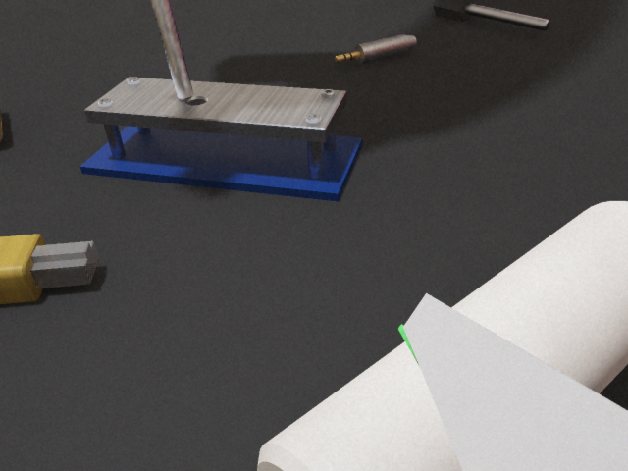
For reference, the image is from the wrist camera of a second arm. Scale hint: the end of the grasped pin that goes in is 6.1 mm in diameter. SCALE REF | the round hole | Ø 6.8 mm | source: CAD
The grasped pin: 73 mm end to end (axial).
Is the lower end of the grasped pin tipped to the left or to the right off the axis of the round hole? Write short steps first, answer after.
Lower end at (186,97)
30 mm back along its center line: (163,13)
If it were straight, that would be at (171,13)
The difference has a component of 8.0 px to the left
At about 3.01 px/mm, that's 8.0 / 3.01 = 2.7 mm
Its top leans asin(2.7 / 30) = 5° that way, so its lower end points to the right
=> right
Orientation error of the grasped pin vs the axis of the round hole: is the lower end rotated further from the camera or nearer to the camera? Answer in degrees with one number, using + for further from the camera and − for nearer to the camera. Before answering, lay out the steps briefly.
Lower end at (186,97)
30 mm back along its center line: (163,13)
If it were straight, that would be at (171,13)
The difference has a component of 2.1 px further from the camera
At about 0.8 px/mm, that's 2.1 / 0.8 = 2.6 mm
Its top leans asin(2.6 / 30) = 5° that way, so its lower end points nearer to the camera
=> -5
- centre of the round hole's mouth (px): (196,100)
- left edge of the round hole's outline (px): (187,102)
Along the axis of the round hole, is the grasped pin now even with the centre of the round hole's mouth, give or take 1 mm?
yes
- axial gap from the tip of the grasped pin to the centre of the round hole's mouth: 0.4 mm
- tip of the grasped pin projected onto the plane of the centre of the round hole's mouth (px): (186,99)
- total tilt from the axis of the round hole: 7 degrees
